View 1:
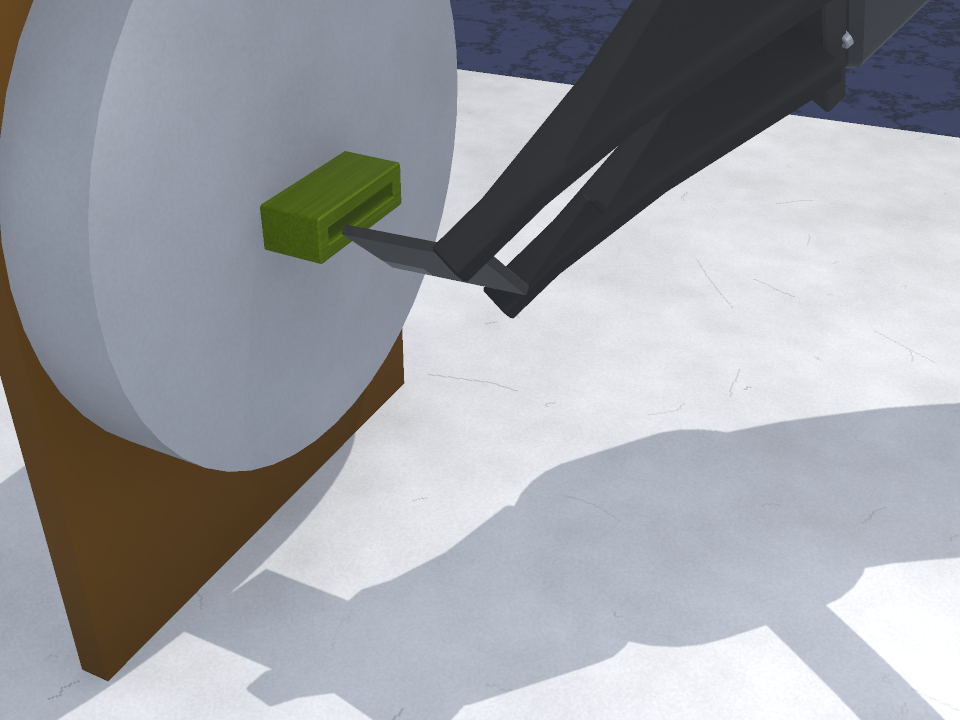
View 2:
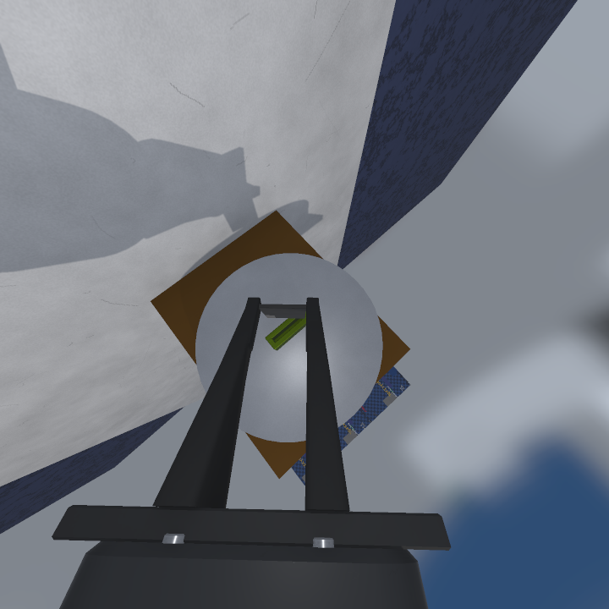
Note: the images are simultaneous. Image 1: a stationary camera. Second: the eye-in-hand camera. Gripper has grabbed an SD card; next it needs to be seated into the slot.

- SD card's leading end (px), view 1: [369, 246]
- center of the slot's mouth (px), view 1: [363, 211]
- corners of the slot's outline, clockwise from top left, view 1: [328, 228], [393, 181], [394, 196], [330, 243]
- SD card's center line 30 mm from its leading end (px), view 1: [500, 273]
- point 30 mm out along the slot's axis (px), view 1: [493, 242]
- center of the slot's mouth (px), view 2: [288, 327]
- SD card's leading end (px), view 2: [286, 316]
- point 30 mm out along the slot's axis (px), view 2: [285, 318]
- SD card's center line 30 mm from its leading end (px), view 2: [282, 307]
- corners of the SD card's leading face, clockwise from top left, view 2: [267, 314], [304, 315], [304, 318], [267, 317]
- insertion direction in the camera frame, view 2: [-0.01, 0.25, 0.97]
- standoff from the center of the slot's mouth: 3.0 mm
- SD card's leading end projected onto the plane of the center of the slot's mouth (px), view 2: [286, 317]
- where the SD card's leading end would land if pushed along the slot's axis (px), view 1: [356, 243]

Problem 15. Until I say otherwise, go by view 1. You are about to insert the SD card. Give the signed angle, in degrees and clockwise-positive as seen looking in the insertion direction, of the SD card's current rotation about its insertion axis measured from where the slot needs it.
+41.6°

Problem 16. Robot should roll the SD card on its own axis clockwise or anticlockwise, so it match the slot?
anticlockwise

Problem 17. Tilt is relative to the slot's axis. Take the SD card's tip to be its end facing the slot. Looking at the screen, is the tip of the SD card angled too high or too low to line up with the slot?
Too low

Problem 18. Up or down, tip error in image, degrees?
Down 2.2°

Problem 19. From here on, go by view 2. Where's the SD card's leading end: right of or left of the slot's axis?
left

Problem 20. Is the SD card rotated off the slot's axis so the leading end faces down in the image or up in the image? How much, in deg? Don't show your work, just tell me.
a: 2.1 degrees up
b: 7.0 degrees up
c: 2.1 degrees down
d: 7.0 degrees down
a
